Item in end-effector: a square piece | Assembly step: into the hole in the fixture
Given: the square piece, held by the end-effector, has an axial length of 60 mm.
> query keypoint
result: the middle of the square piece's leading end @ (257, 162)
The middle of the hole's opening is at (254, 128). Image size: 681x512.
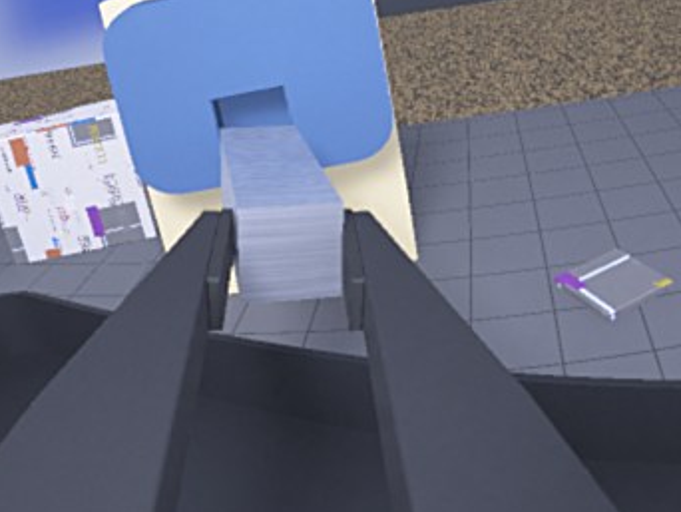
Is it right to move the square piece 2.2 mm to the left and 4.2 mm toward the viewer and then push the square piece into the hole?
No. Tilt the square piece's tail end 8 deg to the left and 5 deg away from the viewer, pivoting on its leading end. Twist it 12 deg anticlockwise, as seen from its tail end. Then make that move, and slide it straight in.
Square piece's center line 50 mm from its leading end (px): (283, 233)
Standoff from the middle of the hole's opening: 16.4 mm
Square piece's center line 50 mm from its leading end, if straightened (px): (247, 248)
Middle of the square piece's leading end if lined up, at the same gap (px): (251, 147)
